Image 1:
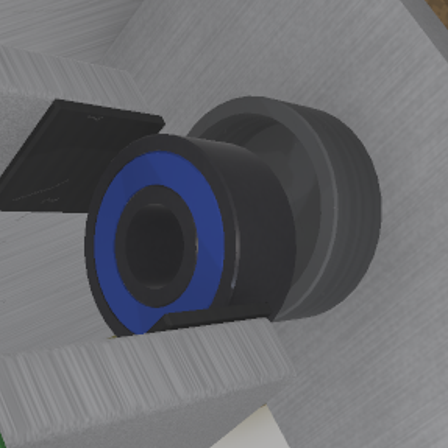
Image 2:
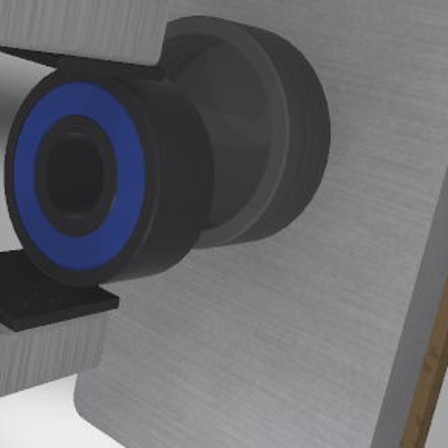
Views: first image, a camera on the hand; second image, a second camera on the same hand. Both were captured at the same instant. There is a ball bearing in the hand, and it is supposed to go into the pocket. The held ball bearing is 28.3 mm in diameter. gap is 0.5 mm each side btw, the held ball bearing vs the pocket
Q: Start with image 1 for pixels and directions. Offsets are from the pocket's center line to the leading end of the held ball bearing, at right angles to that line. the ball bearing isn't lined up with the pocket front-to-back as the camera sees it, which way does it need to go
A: back, away from the camera
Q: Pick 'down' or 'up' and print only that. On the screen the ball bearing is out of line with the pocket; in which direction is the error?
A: down
